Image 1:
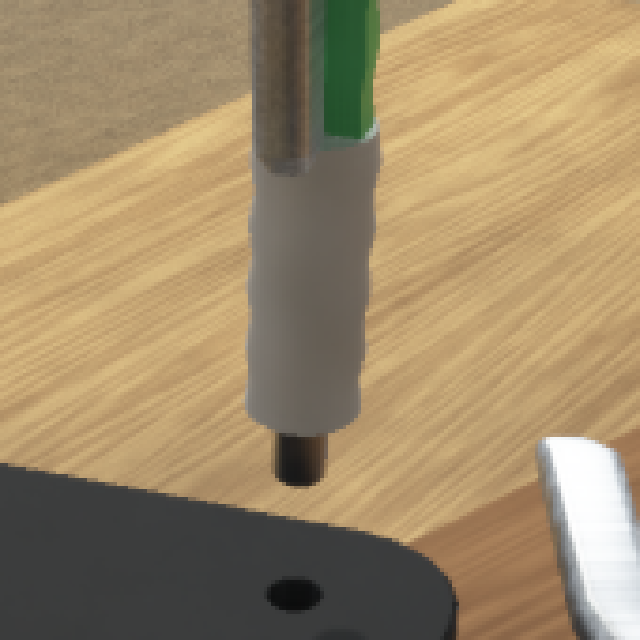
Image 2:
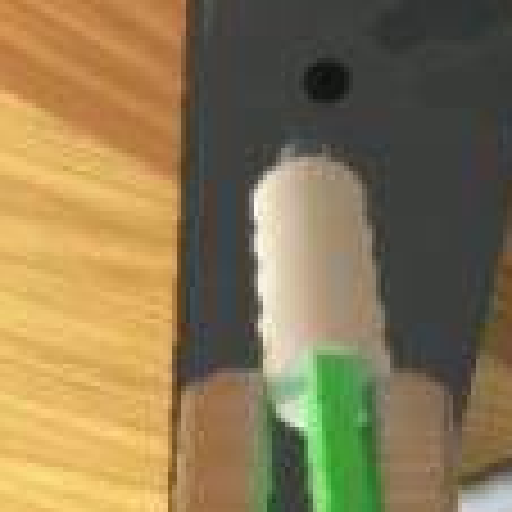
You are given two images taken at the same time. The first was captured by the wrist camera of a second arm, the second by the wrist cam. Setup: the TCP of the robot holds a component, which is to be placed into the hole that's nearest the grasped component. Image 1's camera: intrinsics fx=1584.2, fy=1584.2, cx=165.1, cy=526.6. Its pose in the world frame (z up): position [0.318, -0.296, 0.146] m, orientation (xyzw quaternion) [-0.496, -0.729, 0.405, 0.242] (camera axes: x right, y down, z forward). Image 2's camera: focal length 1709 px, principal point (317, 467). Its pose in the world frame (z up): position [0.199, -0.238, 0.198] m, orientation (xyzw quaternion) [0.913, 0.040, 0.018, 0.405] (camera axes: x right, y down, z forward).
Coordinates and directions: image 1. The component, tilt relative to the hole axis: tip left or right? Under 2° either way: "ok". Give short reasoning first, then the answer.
Tip at (298, 472)
20 mm back along its center line: (309, 268)
If it were straight, that would be at (298, 260)
The difference has a component of 11.3 px right
At about 12.62 px/mm, that's 11.3 / 12.62 = 0.9 mm
Its rear end leans asin(0.9 / 20) = 3° that way, so its tip points left
Answer: Left

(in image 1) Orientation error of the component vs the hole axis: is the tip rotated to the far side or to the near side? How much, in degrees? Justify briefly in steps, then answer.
Tip at (298, 472)
20 mm back along its center line: (309, 268)
If it were straight, that would be at (298, 260)
The difference has a component of 8.0 px to the near side
At about 5.28 px/mm, that's 8.0 / 5.28 = 1.5 mm
Its rear end leans asin(1.5 / 20) = 4° that way, so its tip points to the far side
Answer: 4° to the far side

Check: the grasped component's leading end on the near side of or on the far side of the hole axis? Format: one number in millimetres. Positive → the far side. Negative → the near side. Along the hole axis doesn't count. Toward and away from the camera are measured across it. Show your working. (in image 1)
Image 1: tip at (298, 472), hole at (294, 594)
Image 2: tip at (304, 157), hole at (328, 82)
Let g be the gap along the axis, d the offset away from image 1's camera, and s the offset to the right in image 1
s ≈ 0.4 mm
In image 1 it looks 10.6 mm out along the axis: 0.81 g + 0.59 d = 10.6
In image 2 it looks -2.2 mm across the axis (right is positive): -0.97 d - 0.23 s = -2.2
Solving: g = 11.5 mm, d = 2.2 mm
Answer: +2.2
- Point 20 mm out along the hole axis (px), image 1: (293, 399)
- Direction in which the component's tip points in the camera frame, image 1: [0.01, 0.78, 0.62]
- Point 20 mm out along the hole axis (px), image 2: (329, 215)
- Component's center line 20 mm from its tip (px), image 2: (318, 293)
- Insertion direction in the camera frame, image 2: [0.00, -0.74, 0.67]
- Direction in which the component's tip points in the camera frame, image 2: [-0.06, -0.70, 0.71]
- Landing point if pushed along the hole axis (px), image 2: (305, 83)
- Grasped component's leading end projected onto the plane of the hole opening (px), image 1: (299, 579)
